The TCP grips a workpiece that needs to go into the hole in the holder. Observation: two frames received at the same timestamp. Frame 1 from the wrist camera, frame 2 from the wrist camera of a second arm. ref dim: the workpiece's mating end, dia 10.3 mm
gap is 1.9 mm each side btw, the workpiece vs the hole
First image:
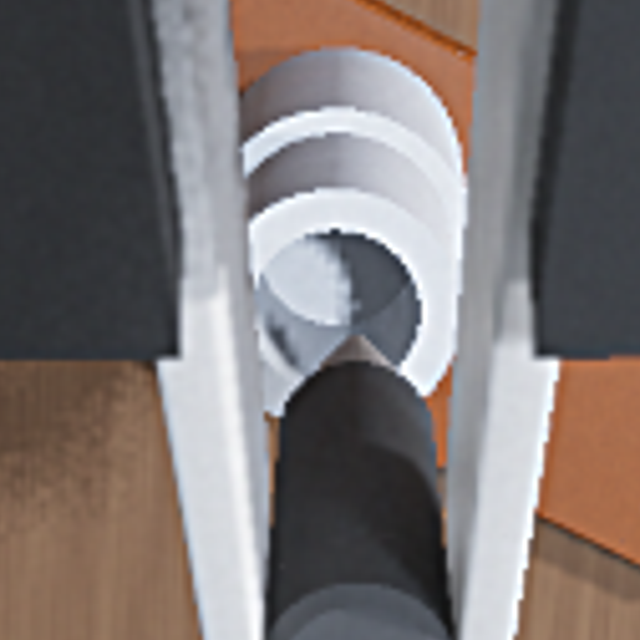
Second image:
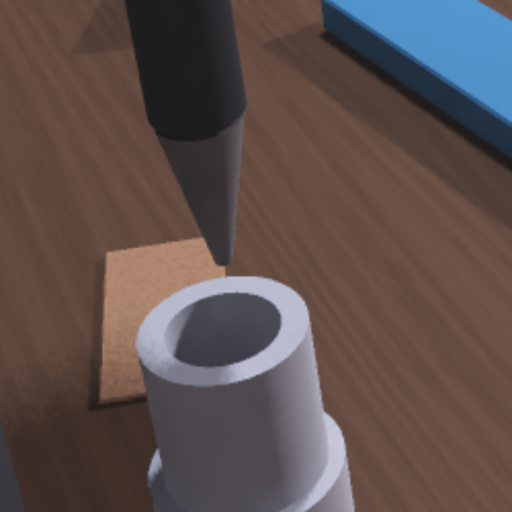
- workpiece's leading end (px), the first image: (355,346)
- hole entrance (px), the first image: (336,313)
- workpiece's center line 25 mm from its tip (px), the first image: (356,455)
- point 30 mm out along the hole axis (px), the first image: (333,435)
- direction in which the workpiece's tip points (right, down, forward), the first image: [-0.01, -0.42, 0.91]
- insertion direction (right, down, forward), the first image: [-0.01, -0.42, 0.91]
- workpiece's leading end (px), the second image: (223,260)
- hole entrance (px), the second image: (223,328)
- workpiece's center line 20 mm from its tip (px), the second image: (198,116)
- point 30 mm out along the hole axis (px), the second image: (184,115)
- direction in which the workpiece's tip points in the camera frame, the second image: [0.06, 0.88, 0.47]
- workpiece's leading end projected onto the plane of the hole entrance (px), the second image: (234,323)
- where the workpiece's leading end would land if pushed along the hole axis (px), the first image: (355,312)
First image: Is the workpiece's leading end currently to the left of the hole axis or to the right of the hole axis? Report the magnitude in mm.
1.6 mm right
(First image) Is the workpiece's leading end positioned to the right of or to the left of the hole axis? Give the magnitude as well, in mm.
1.6 mm right
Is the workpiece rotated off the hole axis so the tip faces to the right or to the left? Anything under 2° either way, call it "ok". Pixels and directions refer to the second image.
ok
